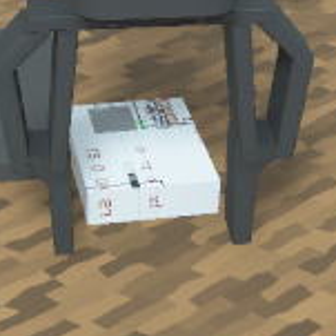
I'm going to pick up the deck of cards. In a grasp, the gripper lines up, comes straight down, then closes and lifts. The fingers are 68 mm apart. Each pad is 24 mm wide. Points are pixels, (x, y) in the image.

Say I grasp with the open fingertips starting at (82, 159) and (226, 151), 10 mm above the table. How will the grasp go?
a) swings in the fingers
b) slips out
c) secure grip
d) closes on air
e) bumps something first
e
